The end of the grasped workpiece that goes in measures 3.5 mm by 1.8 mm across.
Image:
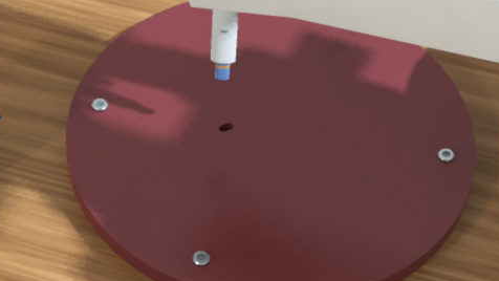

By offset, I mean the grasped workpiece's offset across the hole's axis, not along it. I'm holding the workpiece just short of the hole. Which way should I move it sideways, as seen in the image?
Right.

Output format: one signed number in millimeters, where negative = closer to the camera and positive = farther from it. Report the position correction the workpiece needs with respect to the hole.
1.0

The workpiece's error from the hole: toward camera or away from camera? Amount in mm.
Toward camera, 1.0 mm.

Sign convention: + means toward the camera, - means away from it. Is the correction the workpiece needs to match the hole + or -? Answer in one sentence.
The correction is -.

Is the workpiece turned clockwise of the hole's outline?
Yes.

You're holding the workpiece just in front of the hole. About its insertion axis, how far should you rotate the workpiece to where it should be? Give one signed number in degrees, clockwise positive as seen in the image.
-32°

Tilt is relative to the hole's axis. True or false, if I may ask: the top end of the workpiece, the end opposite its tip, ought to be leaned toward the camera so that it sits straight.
True

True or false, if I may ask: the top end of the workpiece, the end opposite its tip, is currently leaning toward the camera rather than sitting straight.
False

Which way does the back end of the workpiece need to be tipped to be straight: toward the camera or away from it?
The back end needs to be tipped toward the camera.
